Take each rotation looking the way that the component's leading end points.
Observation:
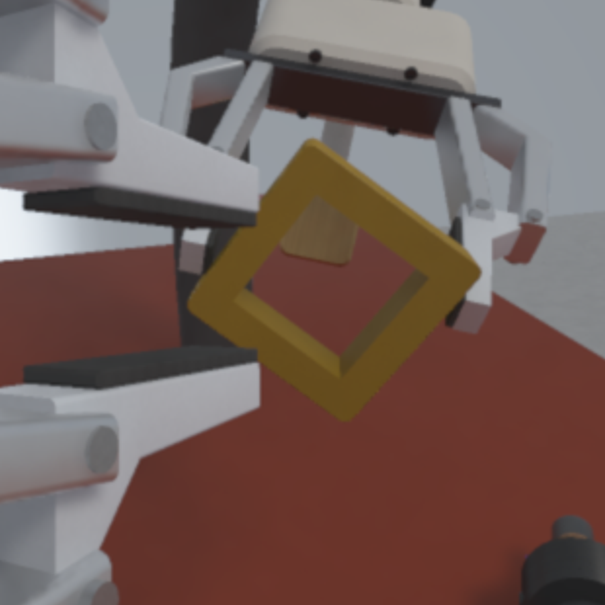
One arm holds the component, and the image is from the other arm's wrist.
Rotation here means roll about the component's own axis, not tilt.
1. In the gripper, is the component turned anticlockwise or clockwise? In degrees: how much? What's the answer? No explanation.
25.0° anticlockwise
